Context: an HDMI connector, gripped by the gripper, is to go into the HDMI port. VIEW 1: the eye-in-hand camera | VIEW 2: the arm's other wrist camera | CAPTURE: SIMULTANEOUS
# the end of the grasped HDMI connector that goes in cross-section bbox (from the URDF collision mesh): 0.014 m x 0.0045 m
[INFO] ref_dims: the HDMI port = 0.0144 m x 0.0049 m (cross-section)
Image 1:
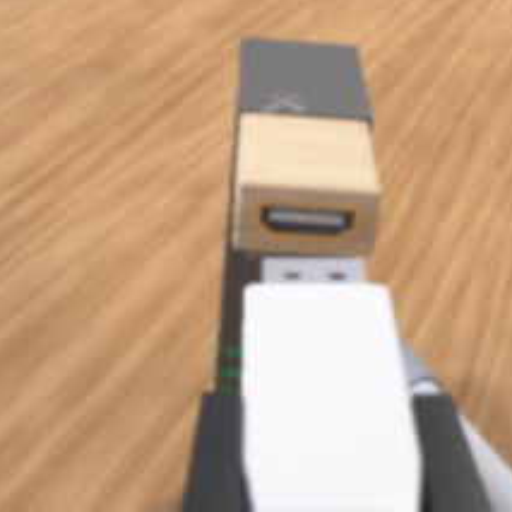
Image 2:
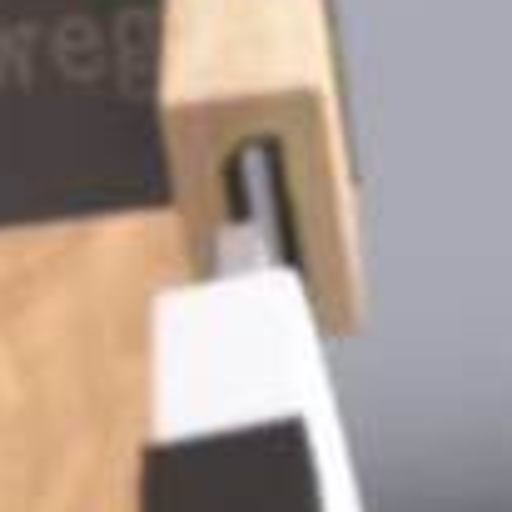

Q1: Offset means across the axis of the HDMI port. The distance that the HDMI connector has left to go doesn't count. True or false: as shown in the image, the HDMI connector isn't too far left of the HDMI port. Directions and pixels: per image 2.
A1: False
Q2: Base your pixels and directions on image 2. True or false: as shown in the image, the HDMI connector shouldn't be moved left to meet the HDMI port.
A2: True
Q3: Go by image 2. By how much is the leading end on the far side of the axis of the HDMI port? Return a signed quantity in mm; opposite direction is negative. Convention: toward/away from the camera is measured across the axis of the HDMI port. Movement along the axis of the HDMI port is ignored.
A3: +0.7
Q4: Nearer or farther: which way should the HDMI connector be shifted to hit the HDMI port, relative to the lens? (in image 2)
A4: Nearer
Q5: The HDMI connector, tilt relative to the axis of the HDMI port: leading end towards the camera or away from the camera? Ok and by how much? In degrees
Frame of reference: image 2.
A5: 0.4° away
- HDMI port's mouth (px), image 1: (306, 221)
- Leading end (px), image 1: (312, 270)
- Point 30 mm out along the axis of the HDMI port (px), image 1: (317, 372)
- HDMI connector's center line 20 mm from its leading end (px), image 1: (321, 373)
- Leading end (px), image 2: (247, 312)
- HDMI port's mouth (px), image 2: (262, 221)
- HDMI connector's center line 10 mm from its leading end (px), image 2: (254, 410)
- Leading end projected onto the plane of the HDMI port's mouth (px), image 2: (245, 229)
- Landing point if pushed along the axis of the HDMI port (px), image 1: (309, 229)
